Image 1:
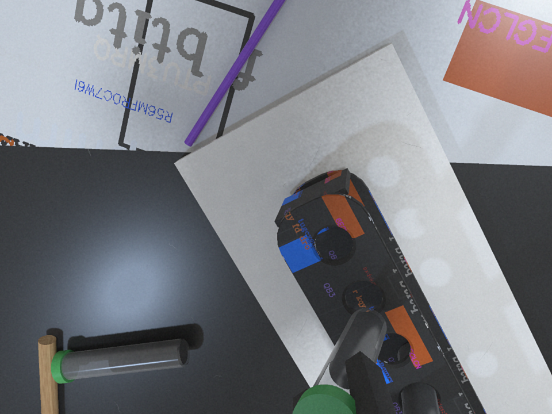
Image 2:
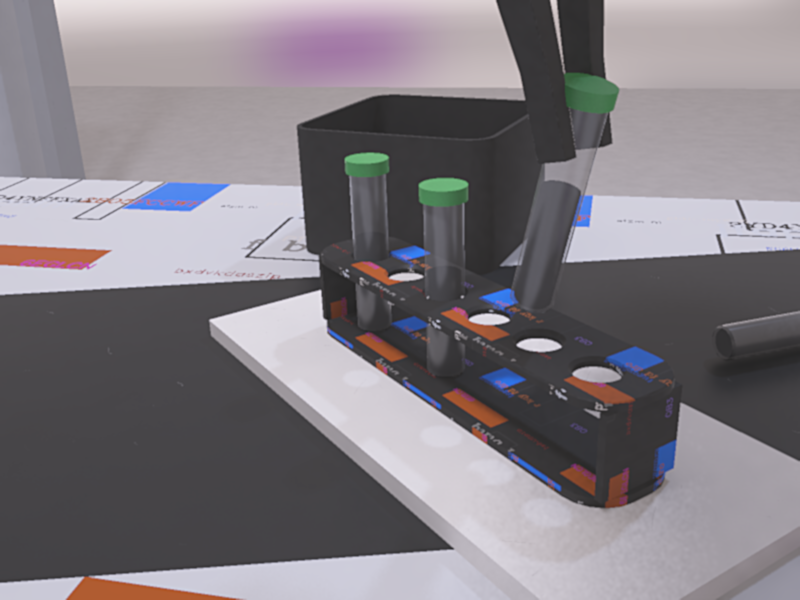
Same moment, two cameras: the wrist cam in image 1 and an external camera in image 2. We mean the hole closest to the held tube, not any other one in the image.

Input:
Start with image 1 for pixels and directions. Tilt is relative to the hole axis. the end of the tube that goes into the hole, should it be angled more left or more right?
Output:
left

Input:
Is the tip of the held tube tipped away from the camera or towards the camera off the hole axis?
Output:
away

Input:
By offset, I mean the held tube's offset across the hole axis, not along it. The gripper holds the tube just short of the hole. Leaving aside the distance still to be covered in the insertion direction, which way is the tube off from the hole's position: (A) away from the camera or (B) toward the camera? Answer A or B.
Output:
A

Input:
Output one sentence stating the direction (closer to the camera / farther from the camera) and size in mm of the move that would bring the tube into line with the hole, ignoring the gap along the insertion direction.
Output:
Move it 5.2 mm closer to the camera.
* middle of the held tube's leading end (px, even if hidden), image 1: [367, 325]
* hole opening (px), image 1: [363, 299]
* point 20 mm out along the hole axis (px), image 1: [363, 325]
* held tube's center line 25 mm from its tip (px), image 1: [356, 351]
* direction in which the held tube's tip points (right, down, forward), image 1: [0.31, -0.14, 0.94]
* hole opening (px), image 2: [539, 339]
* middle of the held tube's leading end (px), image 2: [531, 302]
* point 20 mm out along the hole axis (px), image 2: [541, 282]
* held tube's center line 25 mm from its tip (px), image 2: [548, 235]
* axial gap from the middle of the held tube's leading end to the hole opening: 11.4 mm
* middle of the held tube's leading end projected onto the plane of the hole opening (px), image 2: [530, 333]
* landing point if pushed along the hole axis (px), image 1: [367, 310]

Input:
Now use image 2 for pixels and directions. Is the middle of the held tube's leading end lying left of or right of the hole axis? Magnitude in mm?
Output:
3.0 mm left

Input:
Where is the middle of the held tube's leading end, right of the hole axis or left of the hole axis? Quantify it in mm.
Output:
3.0 mm left

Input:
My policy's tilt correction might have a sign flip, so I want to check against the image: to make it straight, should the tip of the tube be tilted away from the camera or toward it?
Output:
The tip should be tilted toward the camera.

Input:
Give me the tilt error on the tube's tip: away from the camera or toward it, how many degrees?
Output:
Away from the camera, 8°
